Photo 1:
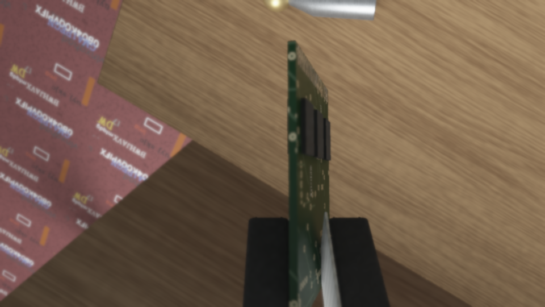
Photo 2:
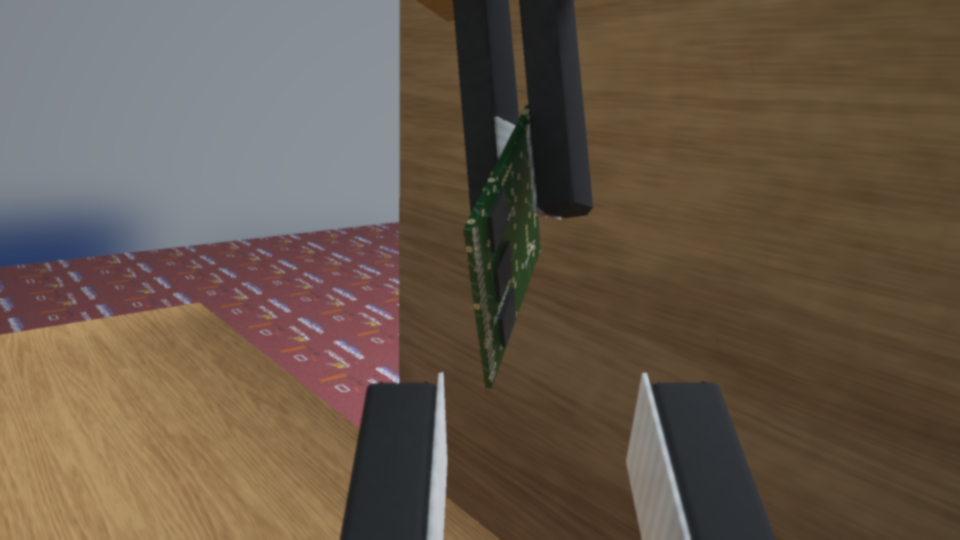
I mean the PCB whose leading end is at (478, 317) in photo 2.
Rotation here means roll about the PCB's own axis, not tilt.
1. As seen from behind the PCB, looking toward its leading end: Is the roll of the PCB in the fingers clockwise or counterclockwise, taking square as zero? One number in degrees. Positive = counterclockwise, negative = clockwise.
15
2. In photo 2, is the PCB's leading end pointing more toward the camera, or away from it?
Toward
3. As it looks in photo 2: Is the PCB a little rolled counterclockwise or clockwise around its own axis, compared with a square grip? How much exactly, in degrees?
15° clockwise
